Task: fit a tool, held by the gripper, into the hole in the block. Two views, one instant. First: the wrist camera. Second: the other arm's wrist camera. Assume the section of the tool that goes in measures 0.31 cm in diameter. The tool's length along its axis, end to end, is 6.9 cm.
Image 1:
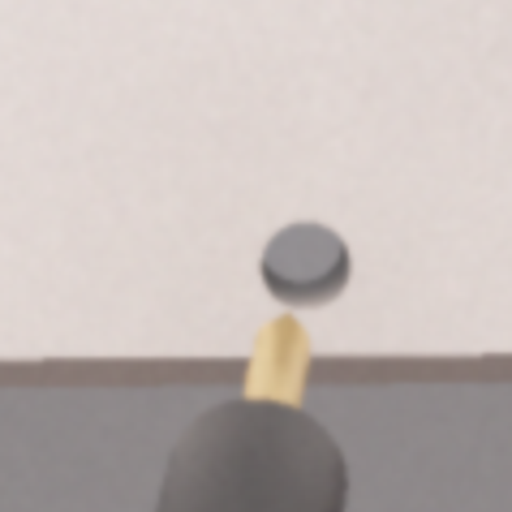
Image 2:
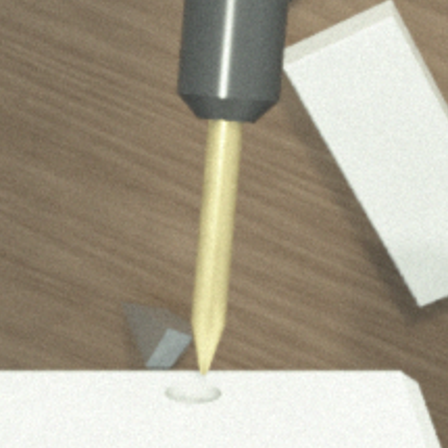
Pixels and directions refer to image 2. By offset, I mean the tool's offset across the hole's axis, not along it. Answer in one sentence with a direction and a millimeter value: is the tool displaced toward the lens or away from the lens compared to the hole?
It is displaced 2.7 mm away from the lens.
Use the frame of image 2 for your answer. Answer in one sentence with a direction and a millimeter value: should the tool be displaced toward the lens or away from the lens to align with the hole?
It should be displaced 2.7 mm toward the lens.
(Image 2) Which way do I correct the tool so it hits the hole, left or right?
left
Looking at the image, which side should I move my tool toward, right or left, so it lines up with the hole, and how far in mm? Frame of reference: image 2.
Left, 0.9 mm
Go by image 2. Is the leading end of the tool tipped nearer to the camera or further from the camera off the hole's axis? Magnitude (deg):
14° nearer
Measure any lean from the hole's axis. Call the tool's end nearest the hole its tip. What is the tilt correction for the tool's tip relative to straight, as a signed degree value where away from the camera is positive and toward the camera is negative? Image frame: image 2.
+14°
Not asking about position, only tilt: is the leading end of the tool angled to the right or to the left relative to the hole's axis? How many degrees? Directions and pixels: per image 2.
4° left
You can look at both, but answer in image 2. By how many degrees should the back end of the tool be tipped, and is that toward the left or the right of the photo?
4°, toward the left.
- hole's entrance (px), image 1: (305, 266)
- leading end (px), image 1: (288, 315)
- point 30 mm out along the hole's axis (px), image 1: (318, 328)
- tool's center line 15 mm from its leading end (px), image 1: (269, 414)
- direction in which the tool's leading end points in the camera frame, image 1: [0.12, -0.35, 0.93]
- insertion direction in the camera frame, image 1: [0.04, -0.13, 0.99]
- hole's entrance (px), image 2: (193, 393)
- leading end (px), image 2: (203, 374)
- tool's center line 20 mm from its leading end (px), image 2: (223, 146)
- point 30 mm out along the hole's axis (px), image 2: (197, 50)
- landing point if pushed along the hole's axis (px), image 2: (203, 381)
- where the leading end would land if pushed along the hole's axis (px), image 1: (288, 314)
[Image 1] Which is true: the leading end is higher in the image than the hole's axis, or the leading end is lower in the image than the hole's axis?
lower
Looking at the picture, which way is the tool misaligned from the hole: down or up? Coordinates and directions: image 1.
Down
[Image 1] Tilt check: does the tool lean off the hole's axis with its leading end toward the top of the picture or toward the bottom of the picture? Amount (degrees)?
14° up
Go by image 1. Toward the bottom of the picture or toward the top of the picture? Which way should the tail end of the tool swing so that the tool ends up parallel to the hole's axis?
up
